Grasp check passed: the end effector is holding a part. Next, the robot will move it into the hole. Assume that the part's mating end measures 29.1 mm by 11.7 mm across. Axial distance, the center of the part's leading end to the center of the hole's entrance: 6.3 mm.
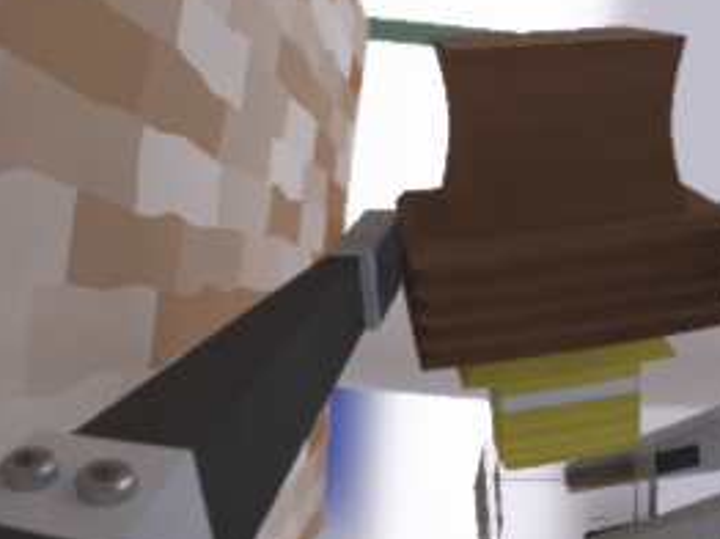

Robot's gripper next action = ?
Turn the part 16° clockwise, as seen from its rear end. Move the part 4.7 mm away from the camera. Then slide it straight in.

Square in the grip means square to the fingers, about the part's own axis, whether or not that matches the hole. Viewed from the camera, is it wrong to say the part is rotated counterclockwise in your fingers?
No

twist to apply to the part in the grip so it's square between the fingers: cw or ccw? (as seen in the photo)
cw

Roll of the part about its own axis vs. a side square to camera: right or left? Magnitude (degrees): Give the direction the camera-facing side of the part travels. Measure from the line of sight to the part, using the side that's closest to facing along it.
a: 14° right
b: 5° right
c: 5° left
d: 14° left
a
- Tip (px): [566, 446]
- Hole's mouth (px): [565, 460]
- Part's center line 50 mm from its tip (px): [556, 219]
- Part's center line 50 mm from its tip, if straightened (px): [560, 217]
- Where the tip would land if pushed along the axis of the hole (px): [567, 471]
